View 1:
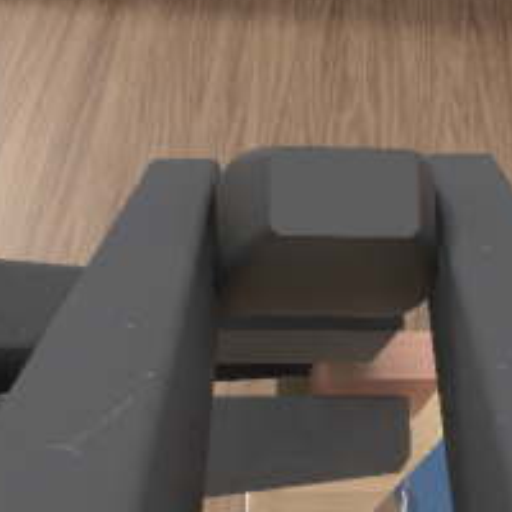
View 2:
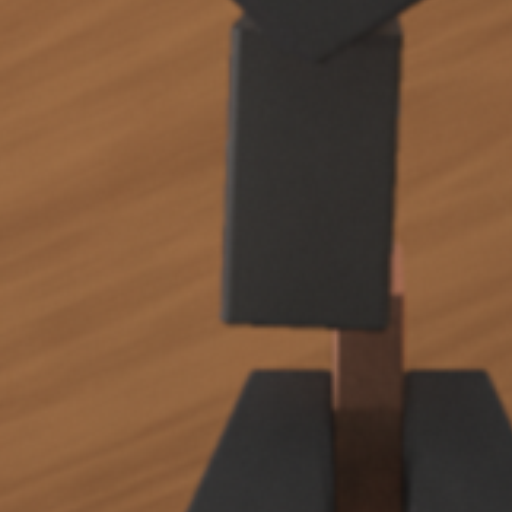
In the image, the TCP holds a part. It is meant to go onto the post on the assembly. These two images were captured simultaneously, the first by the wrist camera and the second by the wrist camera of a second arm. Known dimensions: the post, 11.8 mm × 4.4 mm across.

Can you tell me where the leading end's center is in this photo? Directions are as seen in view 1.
(288, 313)
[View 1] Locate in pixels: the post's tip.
(386, 354)
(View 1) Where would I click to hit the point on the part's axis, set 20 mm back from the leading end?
(311, 264)
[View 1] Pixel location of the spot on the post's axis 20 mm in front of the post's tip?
(416, 300)
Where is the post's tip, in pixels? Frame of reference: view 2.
(368, 267)
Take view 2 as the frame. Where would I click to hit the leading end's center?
(309, 290)
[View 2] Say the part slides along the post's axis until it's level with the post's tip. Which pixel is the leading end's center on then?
(309, 311)
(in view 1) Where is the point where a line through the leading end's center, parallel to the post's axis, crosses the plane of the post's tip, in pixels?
(287, 317)
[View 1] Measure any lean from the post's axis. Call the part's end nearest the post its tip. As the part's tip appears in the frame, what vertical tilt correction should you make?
Tip tilted down
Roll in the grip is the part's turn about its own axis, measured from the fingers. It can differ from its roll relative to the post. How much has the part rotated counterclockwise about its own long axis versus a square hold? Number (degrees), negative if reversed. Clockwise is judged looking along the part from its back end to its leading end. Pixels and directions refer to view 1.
0
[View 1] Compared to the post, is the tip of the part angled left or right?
Left.
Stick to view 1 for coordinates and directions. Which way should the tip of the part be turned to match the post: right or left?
Right
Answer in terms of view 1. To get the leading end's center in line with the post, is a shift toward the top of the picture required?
No
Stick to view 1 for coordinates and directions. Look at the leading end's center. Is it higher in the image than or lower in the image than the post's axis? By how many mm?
3 mm higher
